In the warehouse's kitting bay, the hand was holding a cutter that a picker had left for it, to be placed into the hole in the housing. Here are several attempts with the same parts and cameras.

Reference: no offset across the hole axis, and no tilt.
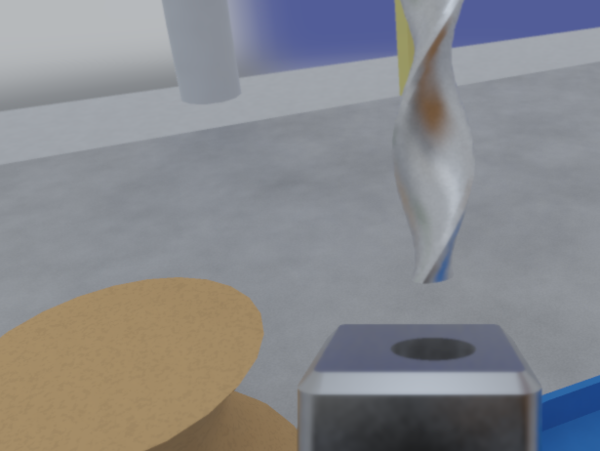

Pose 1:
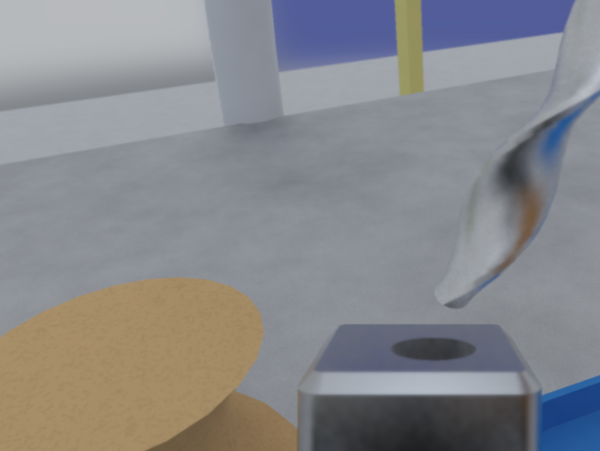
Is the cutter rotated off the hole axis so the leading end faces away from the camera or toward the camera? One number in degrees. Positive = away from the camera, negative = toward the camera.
13

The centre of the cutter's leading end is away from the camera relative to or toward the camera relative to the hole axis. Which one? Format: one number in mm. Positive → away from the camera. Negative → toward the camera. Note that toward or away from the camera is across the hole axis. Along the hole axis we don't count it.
3.5

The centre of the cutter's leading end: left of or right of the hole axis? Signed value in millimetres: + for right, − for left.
3.0

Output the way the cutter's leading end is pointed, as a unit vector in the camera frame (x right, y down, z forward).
[-0.47, 0.86, 0.20]

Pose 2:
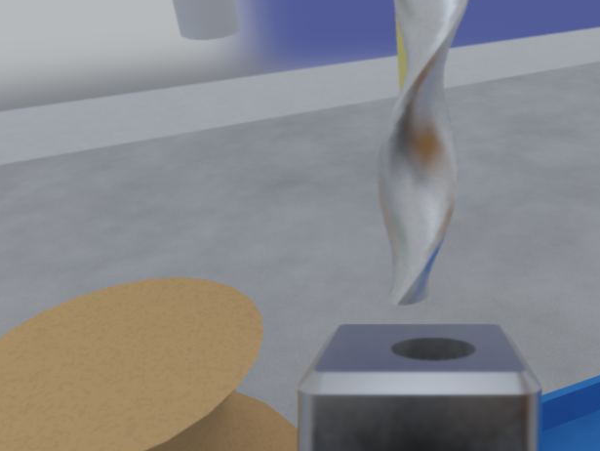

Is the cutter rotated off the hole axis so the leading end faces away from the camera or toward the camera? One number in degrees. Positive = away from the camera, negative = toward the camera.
4

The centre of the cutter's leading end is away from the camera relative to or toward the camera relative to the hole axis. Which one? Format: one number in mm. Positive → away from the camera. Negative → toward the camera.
1.6

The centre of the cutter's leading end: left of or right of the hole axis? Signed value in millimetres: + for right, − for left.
-3.7

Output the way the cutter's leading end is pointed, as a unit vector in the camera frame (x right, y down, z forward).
[-0.07, 1.00, 0.06]
